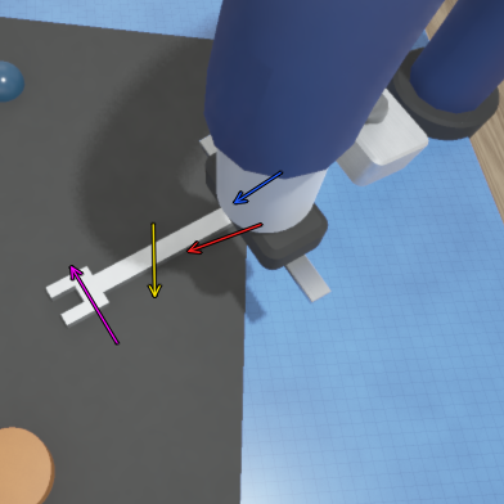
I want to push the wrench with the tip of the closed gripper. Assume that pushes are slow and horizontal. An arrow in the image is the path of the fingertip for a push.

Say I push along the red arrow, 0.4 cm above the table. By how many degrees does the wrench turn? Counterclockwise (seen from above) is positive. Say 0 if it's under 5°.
0
